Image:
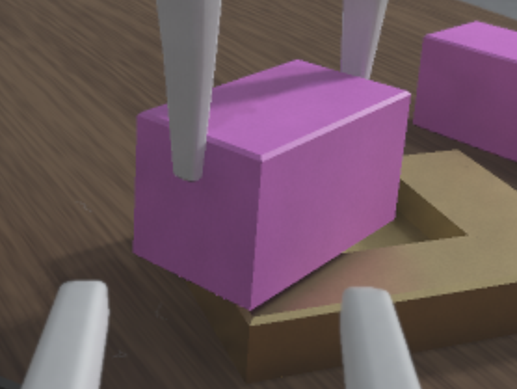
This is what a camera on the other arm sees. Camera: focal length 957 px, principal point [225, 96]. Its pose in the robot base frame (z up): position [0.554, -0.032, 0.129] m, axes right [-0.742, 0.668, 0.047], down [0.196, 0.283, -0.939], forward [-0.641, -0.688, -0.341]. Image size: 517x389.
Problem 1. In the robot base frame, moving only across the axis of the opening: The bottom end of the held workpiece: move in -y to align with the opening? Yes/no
Yes

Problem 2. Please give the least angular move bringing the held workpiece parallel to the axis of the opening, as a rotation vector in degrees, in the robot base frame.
[0, 1, 0]

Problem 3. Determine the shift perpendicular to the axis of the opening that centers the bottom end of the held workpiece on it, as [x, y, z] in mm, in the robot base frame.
[-23.7, -1.9, 0.0]

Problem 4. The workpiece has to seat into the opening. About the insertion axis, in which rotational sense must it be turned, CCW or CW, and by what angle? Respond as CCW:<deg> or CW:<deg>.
CW:31

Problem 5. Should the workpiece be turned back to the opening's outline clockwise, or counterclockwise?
clockwise

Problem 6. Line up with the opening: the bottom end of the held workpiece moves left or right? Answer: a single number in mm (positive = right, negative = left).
+14.3

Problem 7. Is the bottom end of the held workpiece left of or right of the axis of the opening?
Left

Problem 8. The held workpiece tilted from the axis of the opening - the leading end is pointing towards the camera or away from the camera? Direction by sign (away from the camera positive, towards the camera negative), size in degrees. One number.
0

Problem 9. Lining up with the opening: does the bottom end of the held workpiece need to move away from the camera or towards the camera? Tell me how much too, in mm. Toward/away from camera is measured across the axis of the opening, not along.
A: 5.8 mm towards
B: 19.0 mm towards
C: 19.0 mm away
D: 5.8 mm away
C

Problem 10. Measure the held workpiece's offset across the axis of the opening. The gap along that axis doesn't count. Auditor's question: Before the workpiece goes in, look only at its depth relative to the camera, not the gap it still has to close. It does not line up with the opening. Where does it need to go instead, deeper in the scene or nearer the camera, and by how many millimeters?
Deeper in the scene, 19.0 mm
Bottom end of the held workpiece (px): [270, 238]
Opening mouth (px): [329, 217]
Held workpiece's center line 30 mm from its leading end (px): [279, 122]
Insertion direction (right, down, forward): [-0.05, 0.94, 0.34]
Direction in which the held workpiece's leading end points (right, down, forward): [-0.06, 0.94, 0.34]
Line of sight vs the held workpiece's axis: 62°
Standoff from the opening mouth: 2.5 mm
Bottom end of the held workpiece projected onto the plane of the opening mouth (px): [269, 247]
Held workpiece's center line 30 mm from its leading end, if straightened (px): [278, 123]
